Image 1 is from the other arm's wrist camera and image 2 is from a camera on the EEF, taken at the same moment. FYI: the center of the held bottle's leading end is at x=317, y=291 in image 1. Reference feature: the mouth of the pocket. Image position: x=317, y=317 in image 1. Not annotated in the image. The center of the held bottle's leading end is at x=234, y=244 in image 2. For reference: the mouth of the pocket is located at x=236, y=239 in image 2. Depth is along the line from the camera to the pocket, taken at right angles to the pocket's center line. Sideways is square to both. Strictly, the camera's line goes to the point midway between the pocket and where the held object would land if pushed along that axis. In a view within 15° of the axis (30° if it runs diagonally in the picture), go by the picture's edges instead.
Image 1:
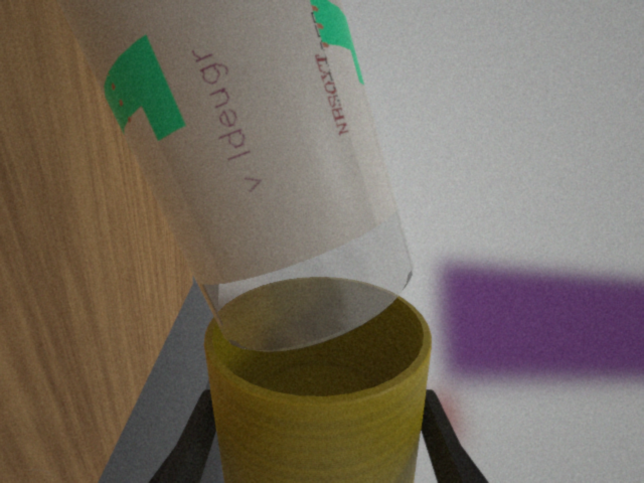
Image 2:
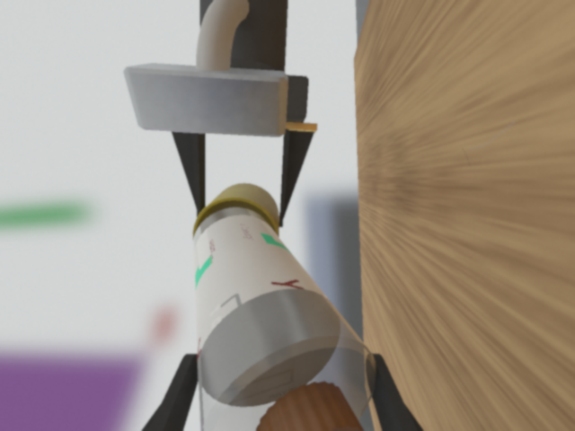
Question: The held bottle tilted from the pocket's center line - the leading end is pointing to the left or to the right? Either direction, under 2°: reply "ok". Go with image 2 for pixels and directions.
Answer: left

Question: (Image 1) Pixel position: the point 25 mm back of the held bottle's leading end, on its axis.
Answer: x=287, y=211

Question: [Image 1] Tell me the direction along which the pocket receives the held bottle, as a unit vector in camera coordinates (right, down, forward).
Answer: [0.01, 0.96, 0.29]

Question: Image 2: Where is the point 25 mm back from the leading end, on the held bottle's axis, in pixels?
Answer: x=240, y=260

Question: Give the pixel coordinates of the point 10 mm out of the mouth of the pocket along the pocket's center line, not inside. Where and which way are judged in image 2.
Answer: x=233, y=245

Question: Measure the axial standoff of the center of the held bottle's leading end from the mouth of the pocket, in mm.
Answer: 9

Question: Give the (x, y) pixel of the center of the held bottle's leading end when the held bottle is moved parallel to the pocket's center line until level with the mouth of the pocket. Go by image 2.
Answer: x=236, y=239

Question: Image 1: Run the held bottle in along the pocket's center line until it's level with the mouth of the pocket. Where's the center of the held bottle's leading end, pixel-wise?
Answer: x=317, y=317

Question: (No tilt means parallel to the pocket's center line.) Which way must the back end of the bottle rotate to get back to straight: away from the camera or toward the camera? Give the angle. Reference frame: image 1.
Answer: Toward the camera, 2°

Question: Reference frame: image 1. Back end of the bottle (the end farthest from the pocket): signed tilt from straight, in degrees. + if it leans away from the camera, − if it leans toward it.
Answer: 2°
